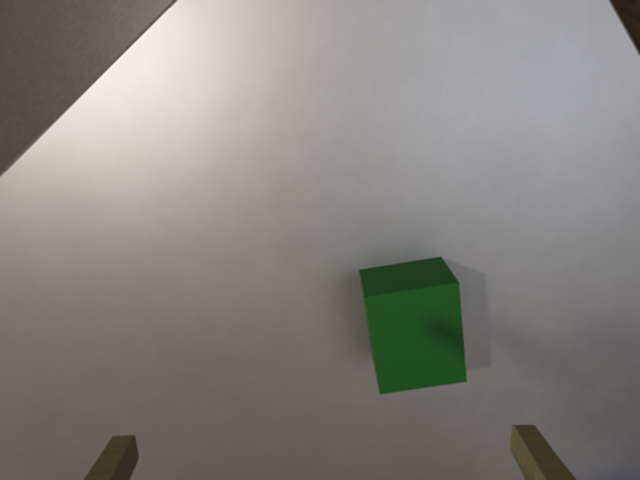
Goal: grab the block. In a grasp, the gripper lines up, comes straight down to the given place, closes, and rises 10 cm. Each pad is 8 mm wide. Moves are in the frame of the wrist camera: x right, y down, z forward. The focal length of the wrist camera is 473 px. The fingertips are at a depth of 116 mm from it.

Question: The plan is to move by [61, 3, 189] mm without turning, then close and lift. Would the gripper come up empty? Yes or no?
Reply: No

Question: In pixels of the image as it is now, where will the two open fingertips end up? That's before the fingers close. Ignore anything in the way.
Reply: [344, 322] and [486, 318]
